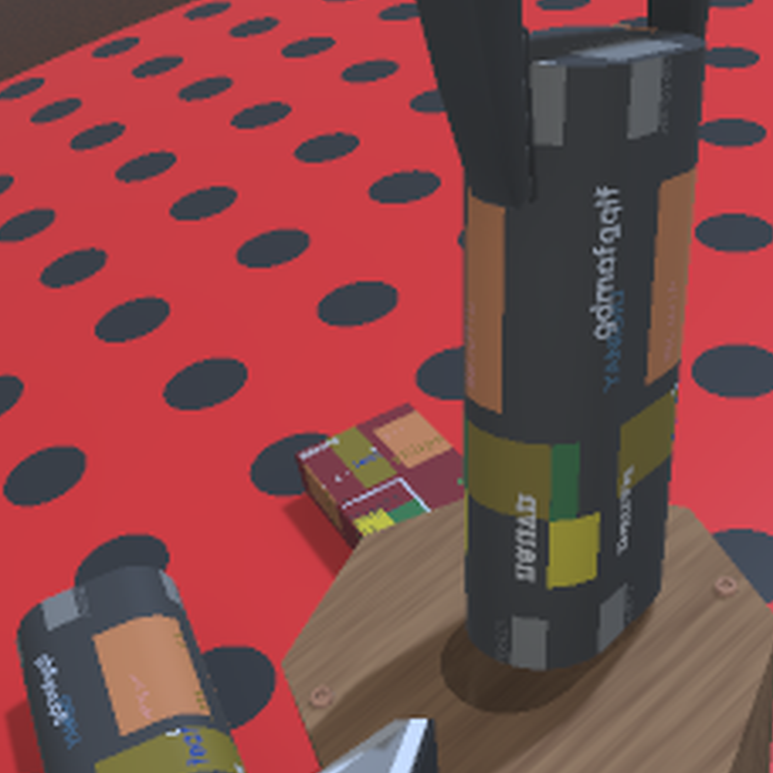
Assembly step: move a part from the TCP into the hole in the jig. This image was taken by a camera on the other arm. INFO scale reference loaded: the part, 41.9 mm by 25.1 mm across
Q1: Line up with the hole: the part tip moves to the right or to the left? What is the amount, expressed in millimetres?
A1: Left, 4.4 mm
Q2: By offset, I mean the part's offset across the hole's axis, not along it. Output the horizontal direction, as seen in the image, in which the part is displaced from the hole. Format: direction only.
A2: right
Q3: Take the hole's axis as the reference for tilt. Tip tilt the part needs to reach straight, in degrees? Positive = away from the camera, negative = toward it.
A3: +12°
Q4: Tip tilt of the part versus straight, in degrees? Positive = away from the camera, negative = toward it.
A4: -12°
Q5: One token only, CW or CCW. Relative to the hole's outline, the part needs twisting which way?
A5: CW
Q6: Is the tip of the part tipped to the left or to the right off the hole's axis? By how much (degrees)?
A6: Left, 7 degrees
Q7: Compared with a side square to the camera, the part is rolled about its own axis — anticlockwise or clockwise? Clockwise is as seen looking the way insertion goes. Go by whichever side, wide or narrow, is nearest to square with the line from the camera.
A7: Clockwise
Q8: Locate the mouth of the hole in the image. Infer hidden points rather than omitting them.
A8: (545, 629)
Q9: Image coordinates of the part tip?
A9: (566, 601)
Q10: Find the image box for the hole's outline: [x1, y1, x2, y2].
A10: [440, 553, 647, 713]
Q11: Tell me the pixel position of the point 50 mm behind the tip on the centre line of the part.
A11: (577, 333)
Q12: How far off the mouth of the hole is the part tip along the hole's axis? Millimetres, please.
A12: 6.7 mm
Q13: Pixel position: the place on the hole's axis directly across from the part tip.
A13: (541, 603)
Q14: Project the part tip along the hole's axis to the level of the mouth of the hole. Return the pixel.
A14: (569, 627)
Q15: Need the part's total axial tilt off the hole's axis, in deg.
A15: 14 degrees
